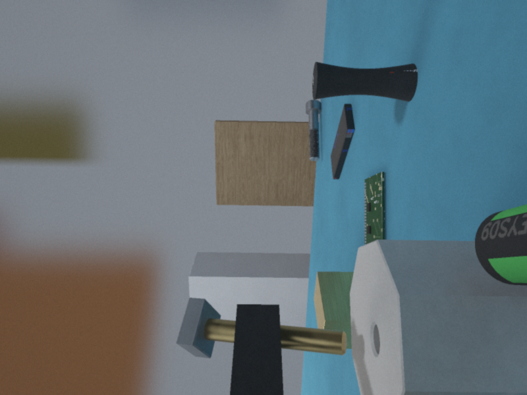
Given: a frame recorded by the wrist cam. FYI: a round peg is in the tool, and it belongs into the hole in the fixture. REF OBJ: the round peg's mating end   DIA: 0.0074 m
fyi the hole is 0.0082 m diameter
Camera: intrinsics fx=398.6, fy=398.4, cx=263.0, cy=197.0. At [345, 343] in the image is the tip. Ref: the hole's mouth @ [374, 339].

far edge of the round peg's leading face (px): [346, 343]
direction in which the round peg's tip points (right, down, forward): [0.95, -0.01, -0.31]
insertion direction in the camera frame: [1.00, 0.02, 0.01]
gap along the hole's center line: 5.8 mm
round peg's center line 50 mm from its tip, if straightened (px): [187, 341]
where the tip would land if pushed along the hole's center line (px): [363, 343]
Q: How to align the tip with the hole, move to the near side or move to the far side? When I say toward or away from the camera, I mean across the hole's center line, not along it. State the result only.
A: near side
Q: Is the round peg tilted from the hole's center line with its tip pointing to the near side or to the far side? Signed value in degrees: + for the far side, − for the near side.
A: -18
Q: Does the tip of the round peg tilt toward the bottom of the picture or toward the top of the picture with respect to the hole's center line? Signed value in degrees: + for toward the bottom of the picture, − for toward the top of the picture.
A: 5
